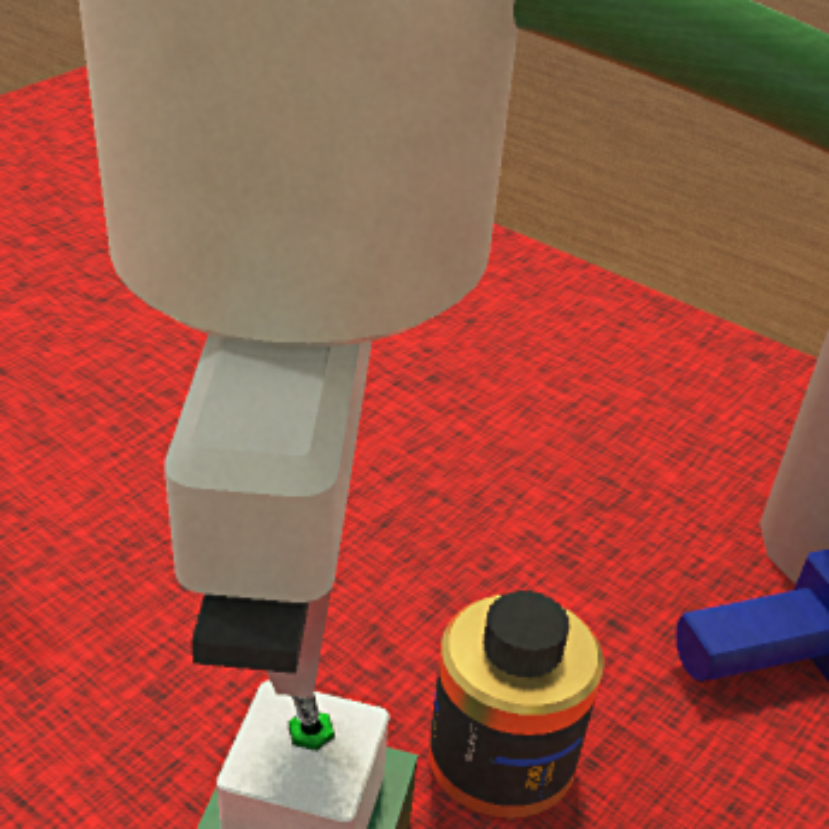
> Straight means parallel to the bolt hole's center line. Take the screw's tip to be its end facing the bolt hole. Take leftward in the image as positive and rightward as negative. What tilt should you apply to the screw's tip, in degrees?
7°
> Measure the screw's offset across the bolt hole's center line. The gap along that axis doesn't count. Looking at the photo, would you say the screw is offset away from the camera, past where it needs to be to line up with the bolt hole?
No
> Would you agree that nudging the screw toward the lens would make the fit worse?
Yes
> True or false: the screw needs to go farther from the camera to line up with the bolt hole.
True
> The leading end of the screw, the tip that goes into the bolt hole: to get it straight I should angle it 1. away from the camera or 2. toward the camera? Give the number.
2
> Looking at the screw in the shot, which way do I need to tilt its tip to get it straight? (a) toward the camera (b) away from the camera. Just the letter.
a
